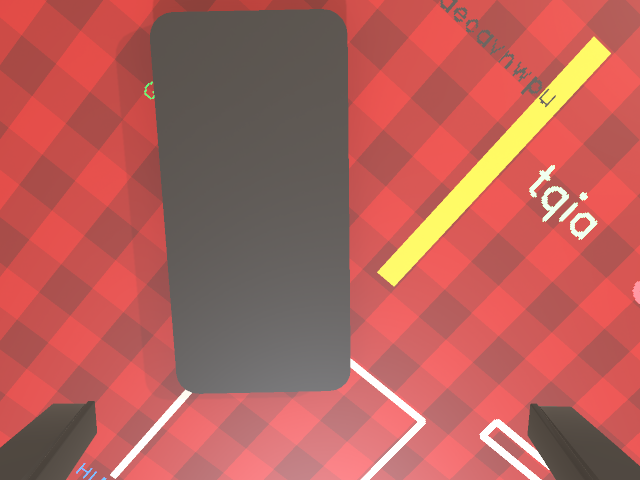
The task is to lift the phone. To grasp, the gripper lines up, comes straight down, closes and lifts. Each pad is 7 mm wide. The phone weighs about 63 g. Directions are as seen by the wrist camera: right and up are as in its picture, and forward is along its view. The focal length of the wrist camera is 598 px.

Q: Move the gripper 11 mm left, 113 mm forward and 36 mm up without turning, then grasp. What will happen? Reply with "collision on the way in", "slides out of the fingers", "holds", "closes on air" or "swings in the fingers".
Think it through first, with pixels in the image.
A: Open fingertips: [181, 229] and [393, 231]
Their height above the table: 5 mm
Way in: a finger hits the phone at [177, 223].
Answer: collision on the way in

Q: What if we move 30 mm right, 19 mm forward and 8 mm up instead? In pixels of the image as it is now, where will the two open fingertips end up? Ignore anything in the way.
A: [269, 353] and [636, 356]

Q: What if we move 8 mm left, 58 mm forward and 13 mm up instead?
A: [144, 308] and [425, 310]
